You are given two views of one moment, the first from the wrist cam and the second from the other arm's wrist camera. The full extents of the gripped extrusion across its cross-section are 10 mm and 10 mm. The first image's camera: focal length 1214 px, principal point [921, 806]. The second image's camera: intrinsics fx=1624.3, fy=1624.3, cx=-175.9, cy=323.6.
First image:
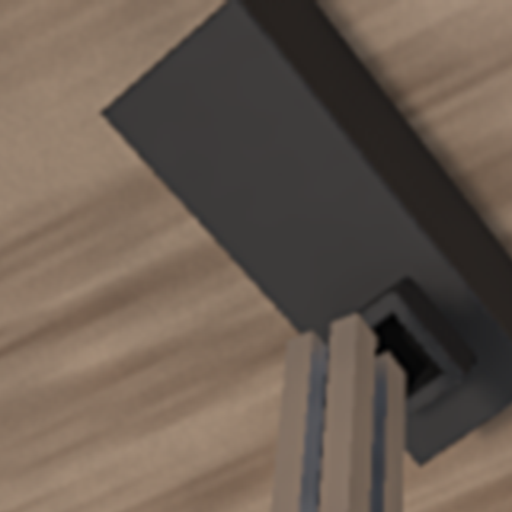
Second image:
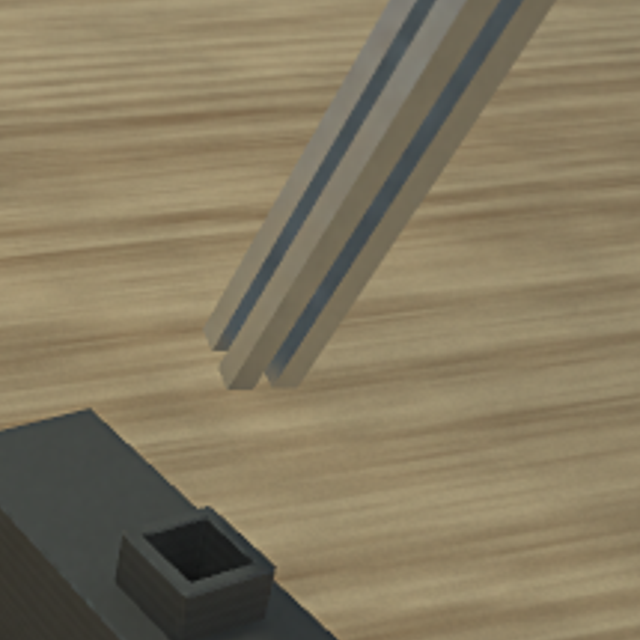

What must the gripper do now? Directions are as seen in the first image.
Swing the gripped extrusion's rear end 10 deg to the left and 19 deg toward the top of the picture, pivoting on its tip. Roll it 13 deg anticlockwise, as seen from its rear end. Shift the gripped extrusion 3.6 mm to the left and 8.6 mm toward the bottom of the picture. Then slide it straight in.
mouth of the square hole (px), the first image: [392, 361]
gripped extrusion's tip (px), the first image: [347, 357]
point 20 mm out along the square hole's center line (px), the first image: [350, 409]
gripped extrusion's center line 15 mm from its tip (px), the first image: [343, 433]
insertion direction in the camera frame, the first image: [-0.05, -0.62, 0.79]
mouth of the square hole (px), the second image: [198, 548]
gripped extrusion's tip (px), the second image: [249, 358]
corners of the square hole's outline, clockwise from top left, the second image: [144, 534], [206, 516], [254, 561], [190, 581]
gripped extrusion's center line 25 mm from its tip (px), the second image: [328, 230]
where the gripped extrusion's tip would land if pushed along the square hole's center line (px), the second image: [218, 511]
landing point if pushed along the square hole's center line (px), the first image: [402, 302]
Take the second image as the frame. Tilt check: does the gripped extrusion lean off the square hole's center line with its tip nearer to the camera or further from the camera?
further
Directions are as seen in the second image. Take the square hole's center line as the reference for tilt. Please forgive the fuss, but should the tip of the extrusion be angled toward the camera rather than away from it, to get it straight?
Yes
